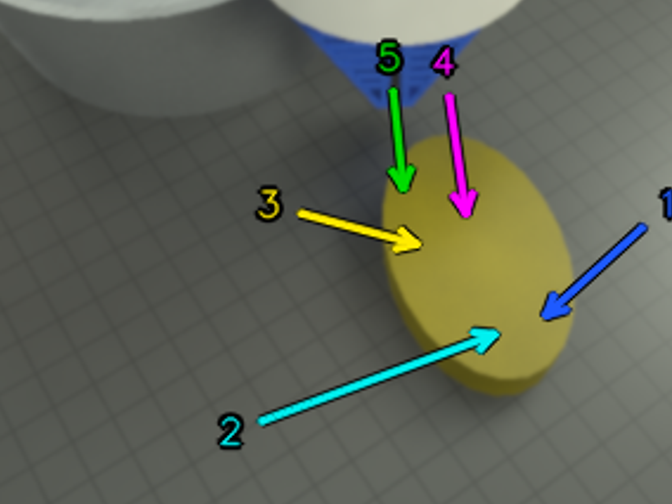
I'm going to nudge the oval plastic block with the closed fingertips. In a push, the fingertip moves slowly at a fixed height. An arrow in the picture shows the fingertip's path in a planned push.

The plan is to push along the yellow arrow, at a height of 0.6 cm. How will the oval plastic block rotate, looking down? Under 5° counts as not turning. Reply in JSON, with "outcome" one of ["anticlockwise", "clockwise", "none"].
{"outcome": "none"}
